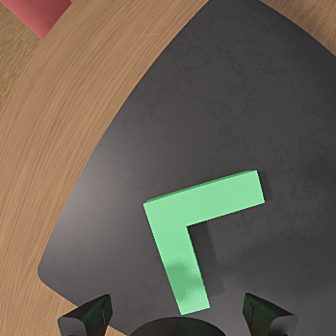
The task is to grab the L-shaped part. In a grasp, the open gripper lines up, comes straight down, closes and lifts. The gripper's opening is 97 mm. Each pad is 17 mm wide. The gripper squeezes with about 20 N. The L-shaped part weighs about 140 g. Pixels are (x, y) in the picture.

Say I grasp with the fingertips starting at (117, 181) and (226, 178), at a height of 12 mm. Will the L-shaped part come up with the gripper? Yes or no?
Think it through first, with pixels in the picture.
Way in: a finger hits the L-shaped part at (230, 177).
Answer: No
